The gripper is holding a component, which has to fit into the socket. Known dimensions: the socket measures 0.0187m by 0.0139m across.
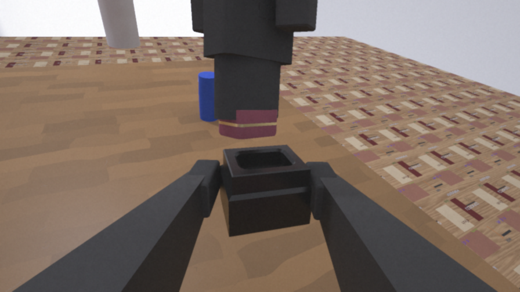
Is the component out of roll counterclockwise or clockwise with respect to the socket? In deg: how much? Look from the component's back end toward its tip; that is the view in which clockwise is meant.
Counterclockwise, 26 deg
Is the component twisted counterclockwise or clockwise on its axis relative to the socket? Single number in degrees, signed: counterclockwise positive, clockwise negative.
26
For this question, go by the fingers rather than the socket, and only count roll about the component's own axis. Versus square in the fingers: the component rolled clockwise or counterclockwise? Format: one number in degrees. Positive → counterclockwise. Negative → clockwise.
-25
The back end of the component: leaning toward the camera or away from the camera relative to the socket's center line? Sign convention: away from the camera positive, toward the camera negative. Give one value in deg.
11
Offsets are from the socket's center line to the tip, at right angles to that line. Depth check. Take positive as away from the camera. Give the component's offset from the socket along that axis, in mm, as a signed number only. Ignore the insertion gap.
-1.8
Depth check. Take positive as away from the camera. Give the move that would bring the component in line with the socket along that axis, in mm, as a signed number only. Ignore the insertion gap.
+1.8
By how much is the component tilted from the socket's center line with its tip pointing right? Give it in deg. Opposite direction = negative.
0
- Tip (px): (248, 135)
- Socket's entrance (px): (263, 157)
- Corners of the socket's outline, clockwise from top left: (235, 152), (281, 148), (294, 163), (242, 168)
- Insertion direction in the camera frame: [-0.03, 0.92, 0.38]
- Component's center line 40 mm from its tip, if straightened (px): (250, 3)
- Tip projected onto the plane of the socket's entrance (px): (247, 159)
